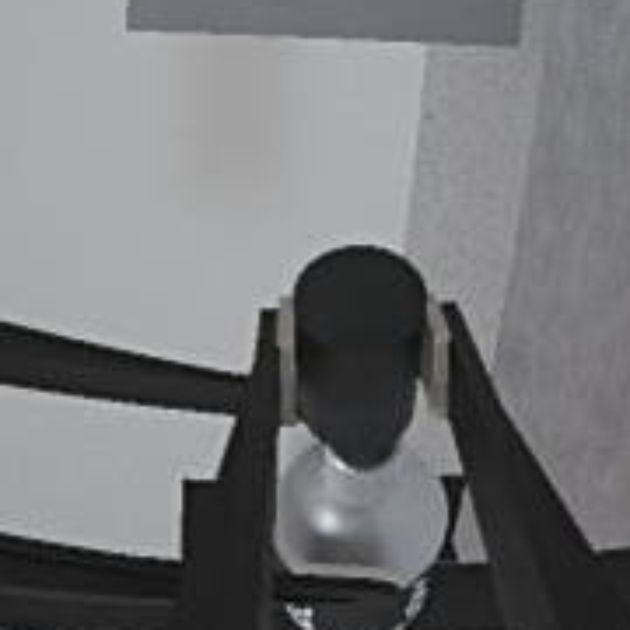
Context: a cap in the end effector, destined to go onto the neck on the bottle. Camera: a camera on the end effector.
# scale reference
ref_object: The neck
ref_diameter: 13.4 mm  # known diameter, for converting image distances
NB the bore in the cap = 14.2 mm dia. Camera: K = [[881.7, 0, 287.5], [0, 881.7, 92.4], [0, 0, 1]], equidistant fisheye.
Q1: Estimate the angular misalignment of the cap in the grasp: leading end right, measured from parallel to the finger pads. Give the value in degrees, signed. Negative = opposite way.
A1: +1.0
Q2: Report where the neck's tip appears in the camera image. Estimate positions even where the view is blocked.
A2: (364, 439)
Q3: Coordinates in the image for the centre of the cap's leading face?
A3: (357, 404)
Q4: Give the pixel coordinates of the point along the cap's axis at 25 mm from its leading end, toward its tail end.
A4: (359, 315)
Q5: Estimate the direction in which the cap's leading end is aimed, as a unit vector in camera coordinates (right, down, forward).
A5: [0.05, 0.77, 0.64]
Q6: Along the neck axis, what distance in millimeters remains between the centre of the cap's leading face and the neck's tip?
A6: 12.0 mm
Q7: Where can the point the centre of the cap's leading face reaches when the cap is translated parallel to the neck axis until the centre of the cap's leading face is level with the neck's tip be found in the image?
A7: (356, 438)
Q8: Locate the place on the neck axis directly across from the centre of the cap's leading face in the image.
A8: (367, 405)
